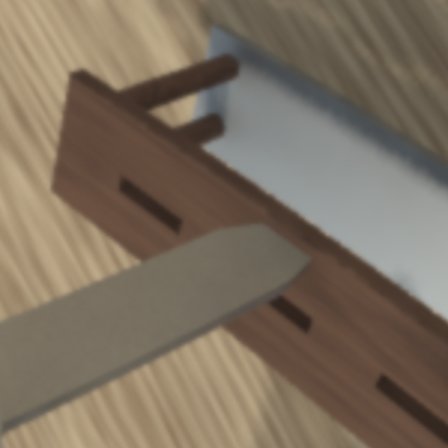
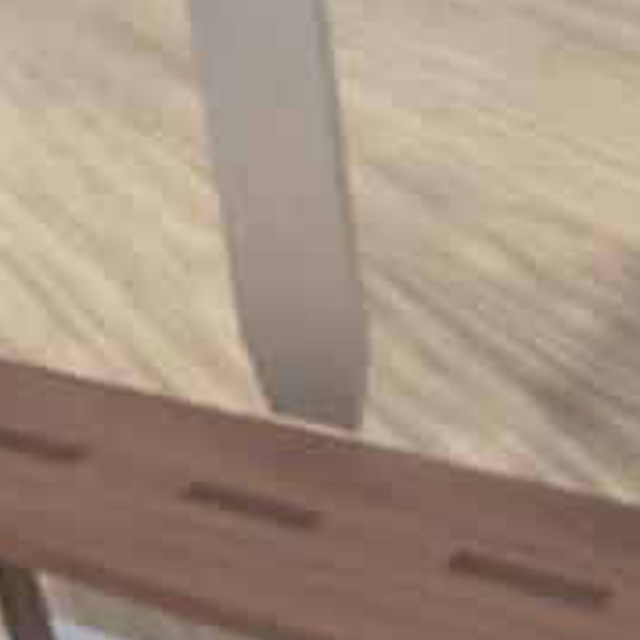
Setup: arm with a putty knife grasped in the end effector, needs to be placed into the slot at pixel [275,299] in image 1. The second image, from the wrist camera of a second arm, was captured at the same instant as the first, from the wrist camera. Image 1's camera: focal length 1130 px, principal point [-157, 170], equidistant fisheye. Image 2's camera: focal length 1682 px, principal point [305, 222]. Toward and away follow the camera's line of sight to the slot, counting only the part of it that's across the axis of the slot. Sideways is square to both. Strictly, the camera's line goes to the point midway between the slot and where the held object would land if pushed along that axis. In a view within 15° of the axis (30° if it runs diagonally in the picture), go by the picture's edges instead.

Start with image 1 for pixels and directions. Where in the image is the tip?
[286, 243]
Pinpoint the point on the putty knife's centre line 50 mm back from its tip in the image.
[16, 368]
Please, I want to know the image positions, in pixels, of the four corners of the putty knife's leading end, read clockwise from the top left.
[262, 223], [312, 258], [310, 264], [260, 228]
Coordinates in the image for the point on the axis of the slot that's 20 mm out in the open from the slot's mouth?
[183, 352]
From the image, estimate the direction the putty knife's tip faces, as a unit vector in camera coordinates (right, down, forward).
[0.84, -0.24, 0.49]
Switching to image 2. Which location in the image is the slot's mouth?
[252, 505]
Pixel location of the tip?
[315, 421]
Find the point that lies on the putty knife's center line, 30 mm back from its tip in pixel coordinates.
[270, 112]
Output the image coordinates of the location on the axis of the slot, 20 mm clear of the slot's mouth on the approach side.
[208, 304]
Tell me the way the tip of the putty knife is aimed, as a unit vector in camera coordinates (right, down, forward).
[0.13, 0.91, 0.39]
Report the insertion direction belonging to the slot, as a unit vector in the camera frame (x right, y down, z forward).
[0.16, 0.89, 0.42]
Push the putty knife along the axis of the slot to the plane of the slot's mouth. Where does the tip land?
[318, 437]
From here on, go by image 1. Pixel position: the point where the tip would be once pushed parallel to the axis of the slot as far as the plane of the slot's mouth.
[294, 239]
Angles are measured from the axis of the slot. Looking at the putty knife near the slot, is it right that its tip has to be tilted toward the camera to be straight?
Yes
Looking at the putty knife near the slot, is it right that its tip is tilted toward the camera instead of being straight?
No
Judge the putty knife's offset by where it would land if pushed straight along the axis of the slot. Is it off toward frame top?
Yes
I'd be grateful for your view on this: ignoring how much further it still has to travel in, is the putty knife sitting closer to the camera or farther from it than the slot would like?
closer
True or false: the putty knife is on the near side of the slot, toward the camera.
True
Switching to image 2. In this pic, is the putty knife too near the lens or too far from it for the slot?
Too far
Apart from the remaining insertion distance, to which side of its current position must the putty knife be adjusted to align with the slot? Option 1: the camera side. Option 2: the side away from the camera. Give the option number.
1
